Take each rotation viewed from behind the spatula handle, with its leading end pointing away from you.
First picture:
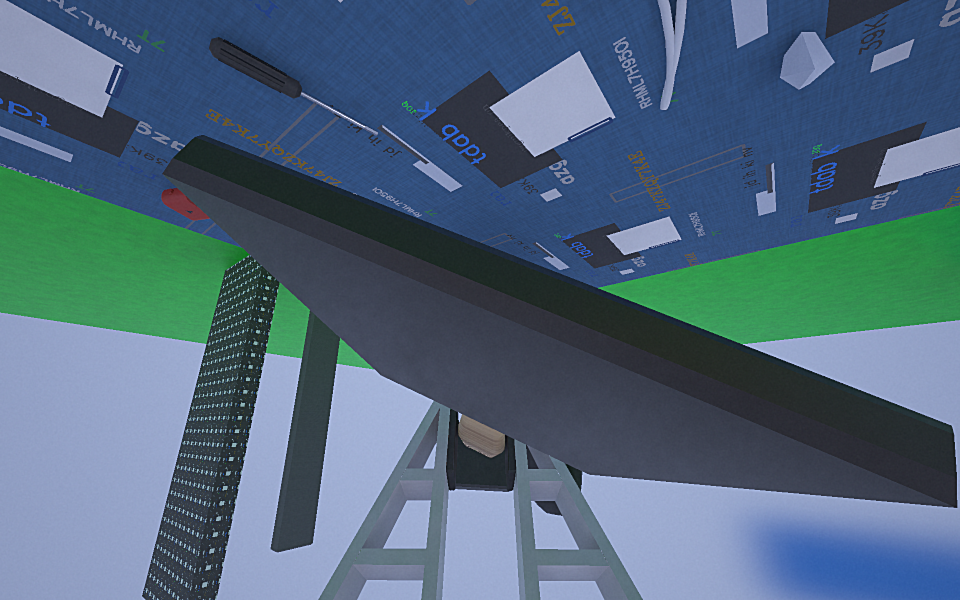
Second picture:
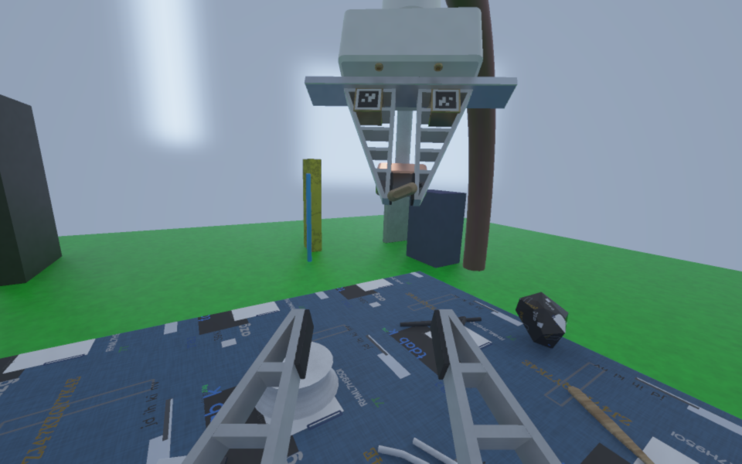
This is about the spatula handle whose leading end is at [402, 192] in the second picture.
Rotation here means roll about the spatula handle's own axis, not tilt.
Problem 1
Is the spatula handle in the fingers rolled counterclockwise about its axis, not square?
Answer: No
